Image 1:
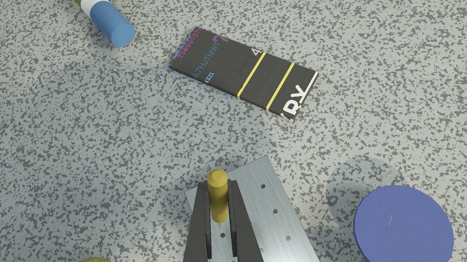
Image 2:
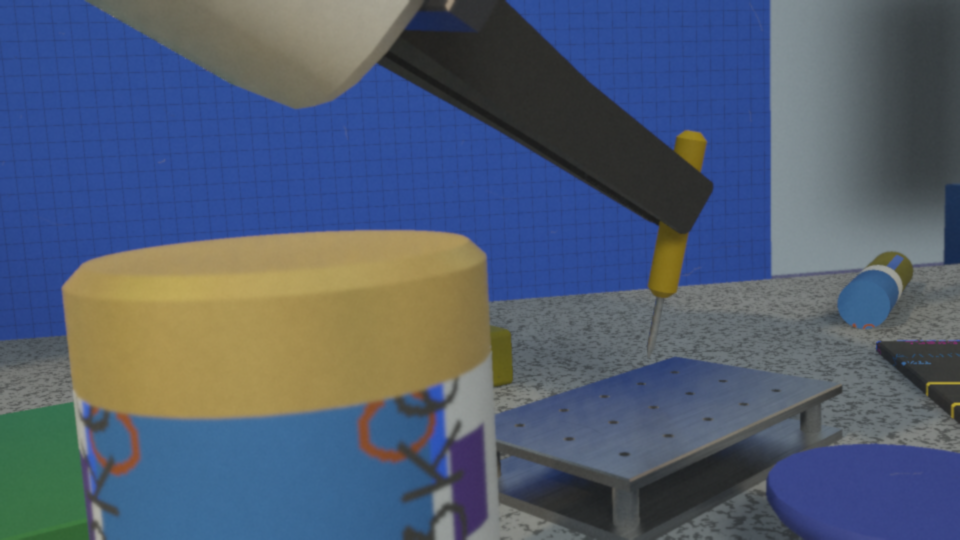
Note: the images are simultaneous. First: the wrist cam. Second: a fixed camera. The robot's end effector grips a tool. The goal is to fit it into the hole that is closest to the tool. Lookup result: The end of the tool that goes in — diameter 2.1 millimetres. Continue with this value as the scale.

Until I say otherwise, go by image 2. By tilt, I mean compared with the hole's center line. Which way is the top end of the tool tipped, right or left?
It's tipped right.
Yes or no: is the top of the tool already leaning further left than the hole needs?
no
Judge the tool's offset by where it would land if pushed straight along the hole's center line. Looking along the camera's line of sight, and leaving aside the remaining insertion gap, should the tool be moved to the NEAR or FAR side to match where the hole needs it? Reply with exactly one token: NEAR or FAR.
NEAR
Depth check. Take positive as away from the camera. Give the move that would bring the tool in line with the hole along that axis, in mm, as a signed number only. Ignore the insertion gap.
-1.3
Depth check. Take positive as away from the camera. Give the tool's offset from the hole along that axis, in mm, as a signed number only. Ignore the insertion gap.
+1.3
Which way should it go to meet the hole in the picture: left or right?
Left
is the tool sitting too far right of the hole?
yes
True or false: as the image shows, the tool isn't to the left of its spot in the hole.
True
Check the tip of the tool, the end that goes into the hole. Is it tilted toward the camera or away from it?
Away from it
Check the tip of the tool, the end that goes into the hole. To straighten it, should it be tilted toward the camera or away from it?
Toward the camera
